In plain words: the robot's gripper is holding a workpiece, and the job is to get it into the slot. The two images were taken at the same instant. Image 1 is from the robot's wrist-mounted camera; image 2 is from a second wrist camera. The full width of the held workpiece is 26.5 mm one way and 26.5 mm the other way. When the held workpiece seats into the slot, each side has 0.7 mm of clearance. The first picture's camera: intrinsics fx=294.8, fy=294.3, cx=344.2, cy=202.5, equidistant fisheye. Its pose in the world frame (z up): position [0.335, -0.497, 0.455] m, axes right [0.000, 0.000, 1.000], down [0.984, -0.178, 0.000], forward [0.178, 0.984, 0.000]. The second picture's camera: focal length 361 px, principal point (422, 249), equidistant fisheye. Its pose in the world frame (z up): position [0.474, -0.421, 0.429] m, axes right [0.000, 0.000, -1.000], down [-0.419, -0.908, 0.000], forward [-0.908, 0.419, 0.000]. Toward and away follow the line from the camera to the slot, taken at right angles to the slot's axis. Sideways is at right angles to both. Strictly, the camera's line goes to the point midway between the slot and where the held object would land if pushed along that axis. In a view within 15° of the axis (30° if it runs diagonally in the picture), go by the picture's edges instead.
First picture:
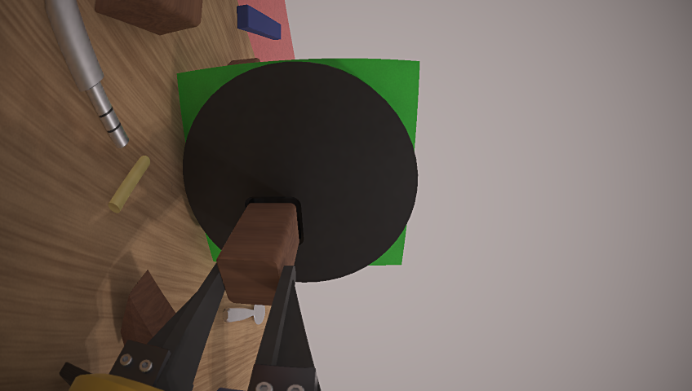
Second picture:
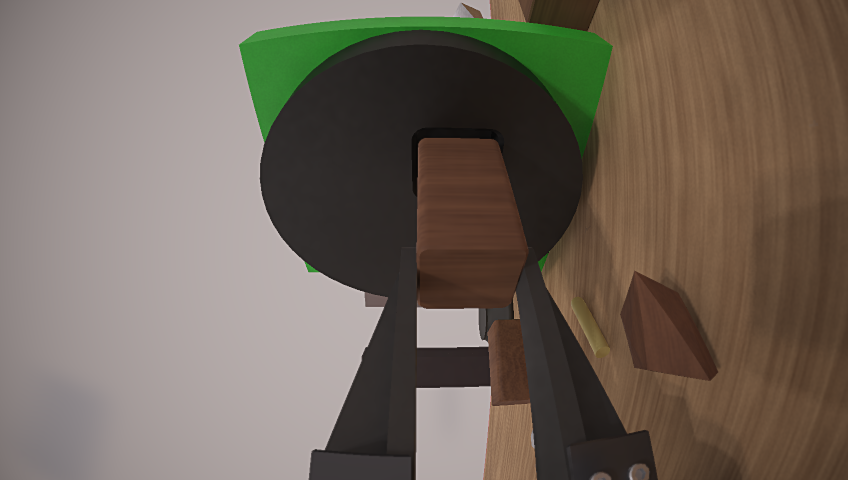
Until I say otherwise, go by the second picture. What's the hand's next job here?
It's lined up and straight, so slide it straight in.
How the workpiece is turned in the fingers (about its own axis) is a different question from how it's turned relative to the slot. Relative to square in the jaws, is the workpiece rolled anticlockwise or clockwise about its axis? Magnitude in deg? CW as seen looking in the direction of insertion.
0.0°
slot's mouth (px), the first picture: (274, 222)
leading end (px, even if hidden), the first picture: (273, 224)
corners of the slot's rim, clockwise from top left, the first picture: (246, 199), (297, 199), (301, 243), (254, 242)
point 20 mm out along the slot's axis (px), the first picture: (266, 243)
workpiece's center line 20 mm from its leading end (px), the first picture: (265, 245)
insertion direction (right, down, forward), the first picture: [0.00, -0.45, 0.89]
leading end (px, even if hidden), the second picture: (456, 169)
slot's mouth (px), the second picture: (456, 166)
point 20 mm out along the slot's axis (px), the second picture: (461, 204)
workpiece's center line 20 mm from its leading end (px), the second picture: (461, 208)
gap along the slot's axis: 2.0 mm
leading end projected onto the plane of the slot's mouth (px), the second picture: (456, 166)
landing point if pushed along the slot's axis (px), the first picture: (274, 222)
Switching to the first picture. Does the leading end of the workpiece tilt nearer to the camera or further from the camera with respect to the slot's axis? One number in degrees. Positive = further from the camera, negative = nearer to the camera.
0.0
